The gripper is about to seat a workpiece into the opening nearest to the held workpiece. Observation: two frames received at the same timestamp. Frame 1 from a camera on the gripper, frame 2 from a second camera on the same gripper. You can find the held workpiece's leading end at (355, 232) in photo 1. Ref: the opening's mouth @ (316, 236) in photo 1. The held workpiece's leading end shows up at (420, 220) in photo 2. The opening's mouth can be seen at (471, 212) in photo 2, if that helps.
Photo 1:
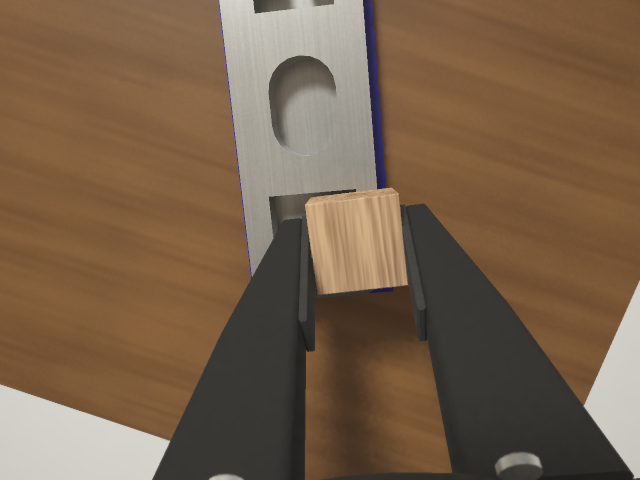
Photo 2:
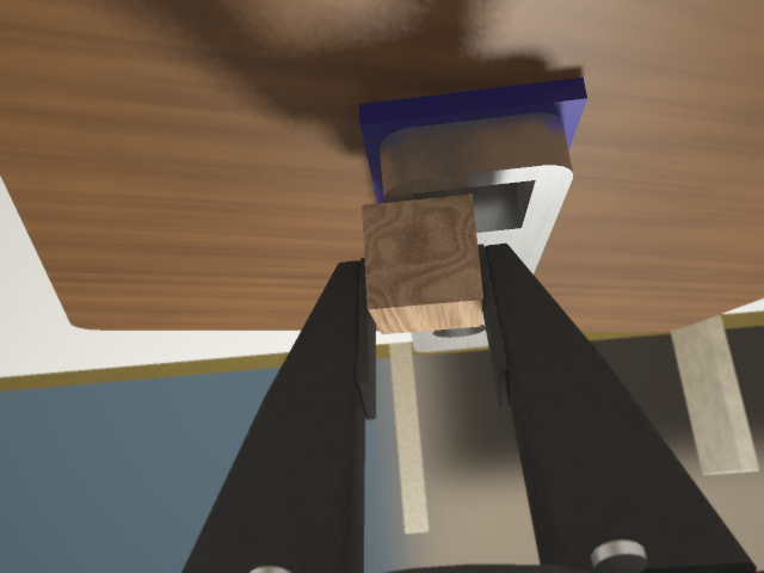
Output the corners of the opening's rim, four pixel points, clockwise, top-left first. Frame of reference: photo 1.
(268, 196), (355, 189), (362, 274), (278, 281)
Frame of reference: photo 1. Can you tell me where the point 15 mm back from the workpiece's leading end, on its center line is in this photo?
(356, 241)
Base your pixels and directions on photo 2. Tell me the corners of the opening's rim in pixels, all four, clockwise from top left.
(412, 193), (535, 180), (521, 228), (417, 239)
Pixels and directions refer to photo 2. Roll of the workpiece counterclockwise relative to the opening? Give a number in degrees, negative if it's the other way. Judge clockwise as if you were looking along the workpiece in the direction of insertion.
2
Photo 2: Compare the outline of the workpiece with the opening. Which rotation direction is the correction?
Clockwise
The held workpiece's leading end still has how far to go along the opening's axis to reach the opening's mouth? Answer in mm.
0.5 mm
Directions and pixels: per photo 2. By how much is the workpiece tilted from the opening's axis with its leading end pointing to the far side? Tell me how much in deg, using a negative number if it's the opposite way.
-1
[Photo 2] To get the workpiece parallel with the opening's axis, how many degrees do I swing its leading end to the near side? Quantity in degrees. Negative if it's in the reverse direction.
-1
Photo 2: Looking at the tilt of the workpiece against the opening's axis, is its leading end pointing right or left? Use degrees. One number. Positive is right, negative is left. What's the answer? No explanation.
1
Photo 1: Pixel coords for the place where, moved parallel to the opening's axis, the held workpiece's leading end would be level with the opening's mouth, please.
(355, 231)
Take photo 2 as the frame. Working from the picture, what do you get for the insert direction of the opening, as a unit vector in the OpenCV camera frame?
[-0.08, -0.95, 0.31]
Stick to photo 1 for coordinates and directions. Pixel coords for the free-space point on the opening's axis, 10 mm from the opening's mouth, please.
(312, 242)
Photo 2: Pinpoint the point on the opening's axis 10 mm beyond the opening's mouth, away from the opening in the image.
(477, 258)
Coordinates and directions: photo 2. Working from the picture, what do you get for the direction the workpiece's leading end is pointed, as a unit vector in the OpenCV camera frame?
[-0.06, -0.95, 0.30]
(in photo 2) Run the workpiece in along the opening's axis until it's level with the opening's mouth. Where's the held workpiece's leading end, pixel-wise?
(419, 218)
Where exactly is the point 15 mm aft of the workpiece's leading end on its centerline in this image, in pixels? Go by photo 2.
(425, 290)
